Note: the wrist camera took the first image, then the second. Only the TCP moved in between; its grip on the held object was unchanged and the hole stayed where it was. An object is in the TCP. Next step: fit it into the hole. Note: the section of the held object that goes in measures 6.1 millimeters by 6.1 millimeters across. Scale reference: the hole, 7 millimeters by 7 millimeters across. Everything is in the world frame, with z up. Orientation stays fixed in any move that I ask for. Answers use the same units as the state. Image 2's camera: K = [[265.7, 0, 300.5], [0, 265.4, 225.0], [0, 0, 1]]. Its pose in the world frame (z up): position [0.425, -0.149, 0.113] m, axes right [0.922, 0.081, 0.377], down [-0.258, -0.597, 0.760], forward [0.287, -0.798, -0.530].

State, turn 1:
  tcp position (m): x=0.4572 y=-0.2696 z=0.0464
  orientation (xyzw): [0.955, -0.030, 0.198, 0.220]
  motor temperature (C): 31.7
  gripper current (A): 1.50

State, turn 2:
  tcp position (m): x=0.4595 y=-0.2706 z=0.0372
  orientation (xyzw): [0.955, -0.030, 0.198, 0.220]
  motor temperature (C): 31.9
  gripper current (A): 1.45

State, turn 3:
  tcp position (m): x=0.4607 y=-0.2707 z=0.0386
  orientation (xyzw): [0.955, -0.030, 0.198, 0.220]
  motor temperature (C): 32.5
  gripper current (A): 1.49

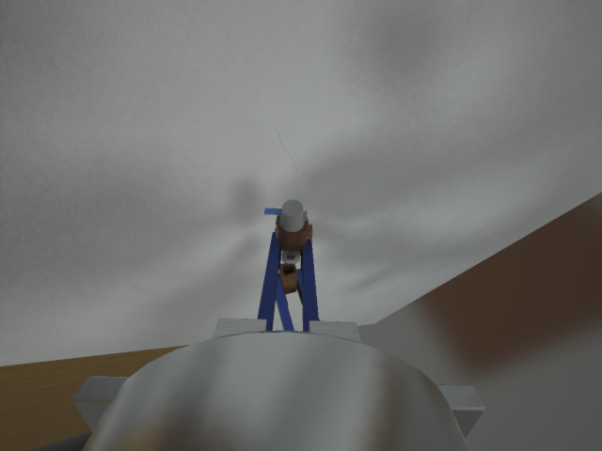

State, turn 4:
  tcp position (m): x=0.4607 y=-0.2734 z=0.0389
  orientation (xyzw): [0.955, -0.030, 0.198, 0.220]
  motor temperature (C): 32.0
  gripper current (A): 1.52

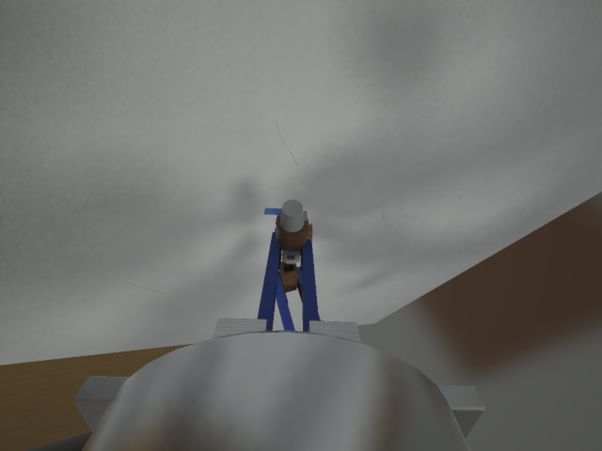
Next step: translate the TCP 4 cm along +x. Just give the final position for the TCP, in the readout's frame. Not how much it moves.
x=0.5007 y=-0.2734 z=0.0389
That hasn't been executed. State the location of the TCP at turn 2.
x=0.4595 y=-0.2706 z=0.0372
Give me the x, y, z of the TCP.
x=0.4607 y=-0.2734 z=0.0389
